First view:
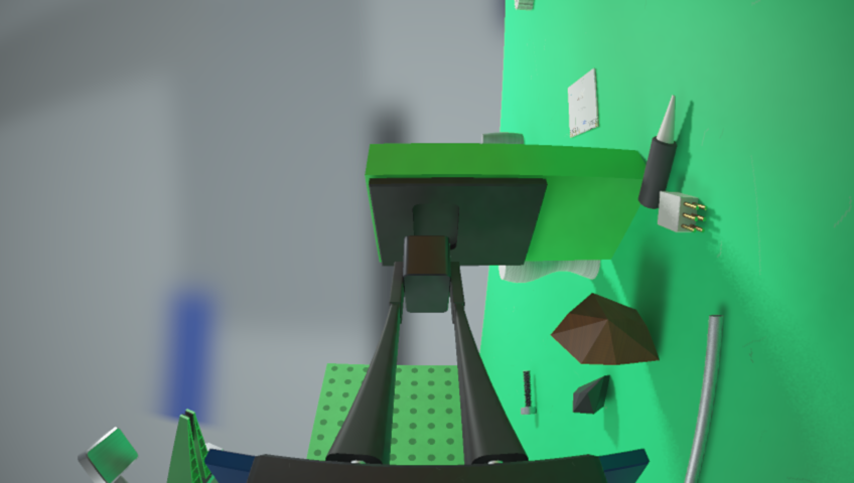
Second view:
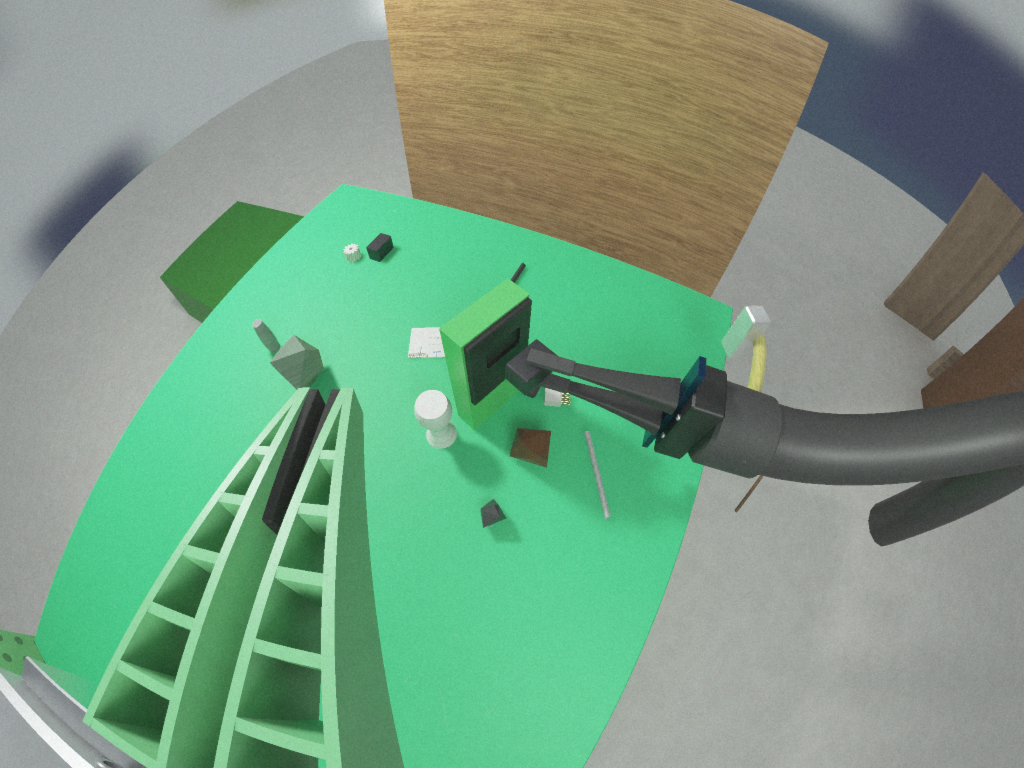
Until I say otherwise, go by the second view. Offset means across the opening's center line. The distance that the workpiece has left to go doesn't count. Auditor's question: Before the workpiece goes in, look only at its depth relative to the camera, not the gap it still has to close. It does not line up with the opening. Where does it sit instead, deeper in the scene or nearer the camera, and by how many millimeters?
Nearer the camera, 4.3 mm
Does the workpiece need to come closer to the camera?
No.
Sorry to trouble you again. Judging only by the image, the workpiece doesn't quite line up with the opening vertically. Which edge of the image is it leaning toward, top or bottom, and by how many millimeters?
Top, 2.2 mm
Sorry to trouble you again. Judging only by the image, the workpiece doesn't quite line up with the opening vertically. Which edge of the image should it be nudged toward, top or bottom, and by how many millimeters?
Bottom, 2.2 mm
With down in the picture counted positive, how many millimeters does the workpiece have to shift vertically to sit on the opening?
2.2 mm
